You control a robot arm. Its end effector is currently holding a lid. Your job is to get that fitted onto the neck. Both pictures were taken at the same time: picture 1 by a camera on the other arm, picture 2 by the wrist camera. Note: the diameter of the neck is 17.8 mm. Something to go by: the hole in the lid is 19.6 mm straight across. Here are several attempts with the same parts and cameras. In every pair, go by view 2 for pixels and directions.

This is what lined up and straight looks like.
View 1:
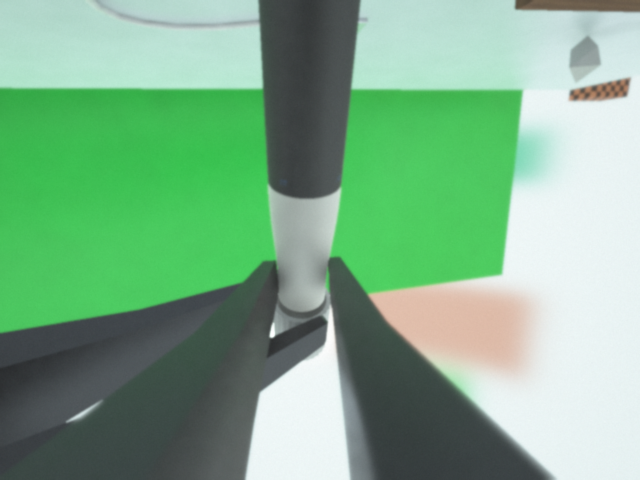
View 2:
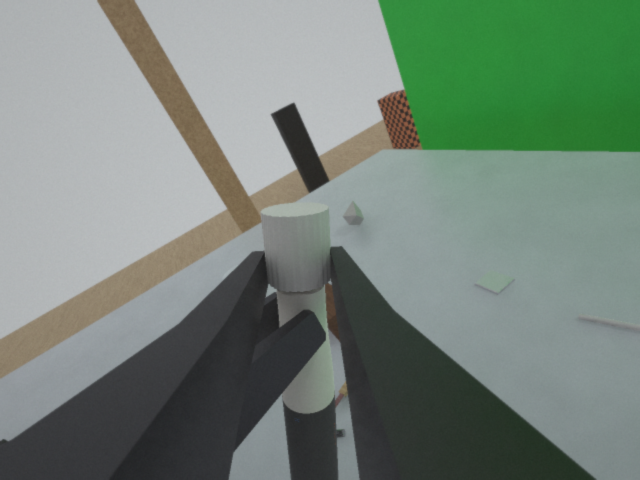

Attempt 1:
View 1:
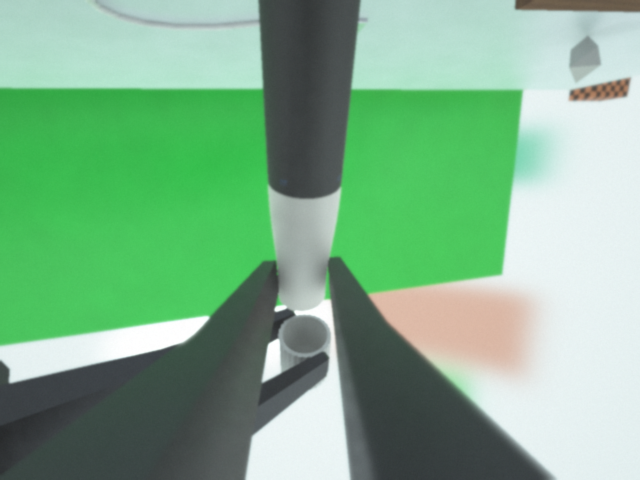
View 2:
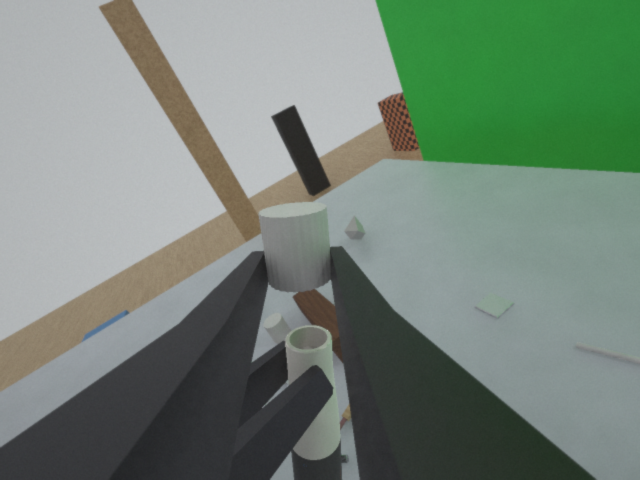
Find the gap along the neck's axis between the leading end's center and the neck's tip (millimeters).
24.6 mm

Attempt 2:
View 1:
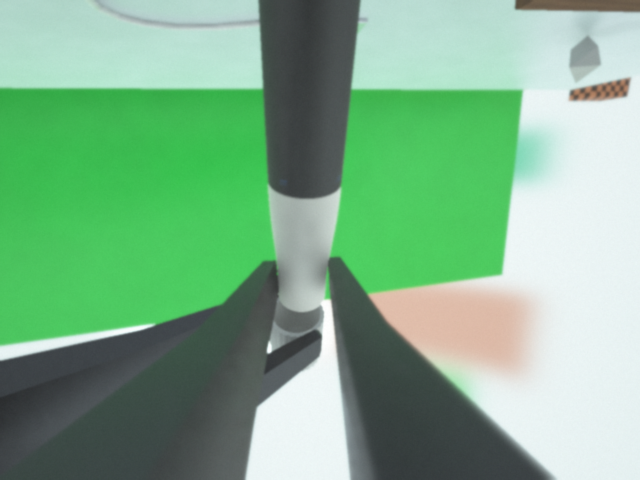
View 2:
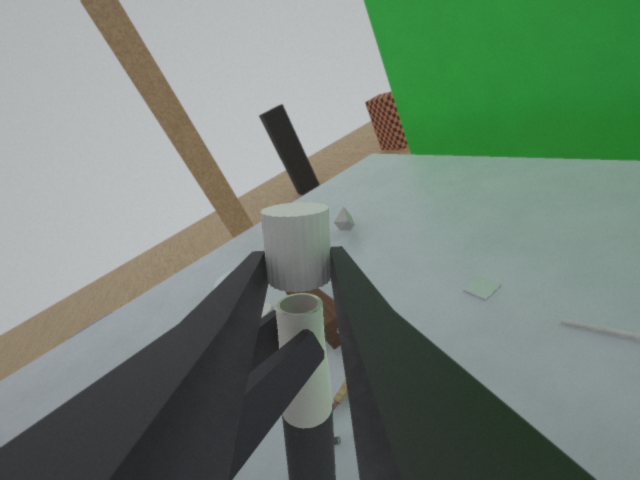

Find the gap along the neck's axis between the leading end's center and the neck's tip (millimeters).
11.2 mm

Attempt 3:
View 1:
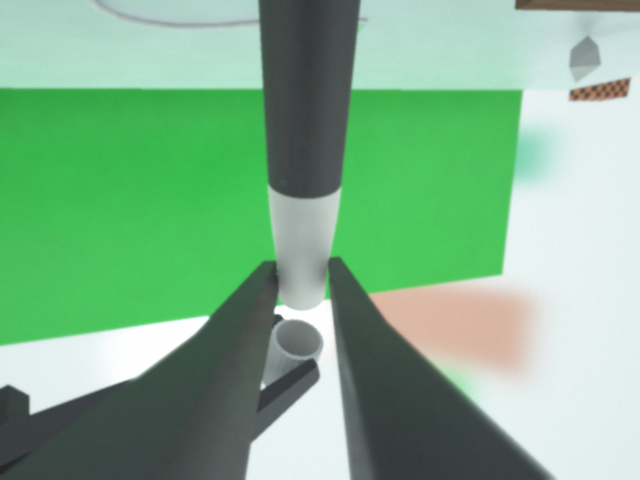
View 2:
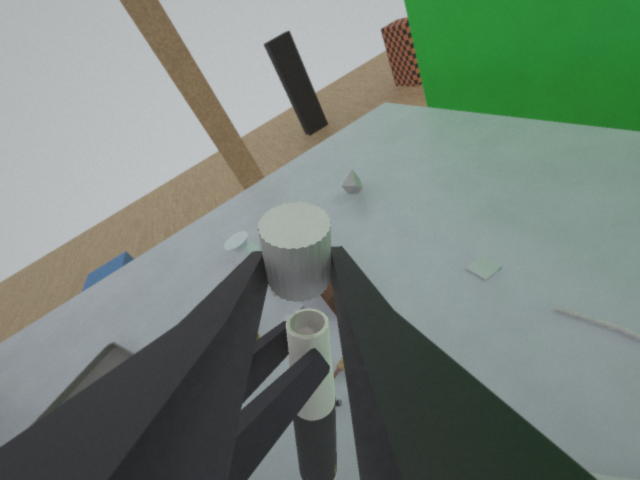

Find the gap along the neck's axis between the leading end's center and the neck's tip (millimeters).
24.4 mm
